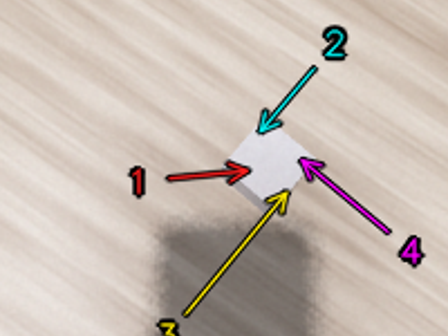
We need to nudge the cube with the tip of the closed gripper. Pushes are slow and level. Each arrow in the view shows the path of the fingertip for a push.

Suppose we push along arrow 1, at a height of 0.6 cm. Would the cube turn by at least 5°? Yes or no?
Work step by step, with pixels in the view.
The push goes from (169, 178) to (247, 170).
In the view, it goes mostly right.
The center of mass is at (266, 167).
The push's line passes through the center of mass.
Pushing right, through the center of mass, slides it with almost no turn.
Answer: No
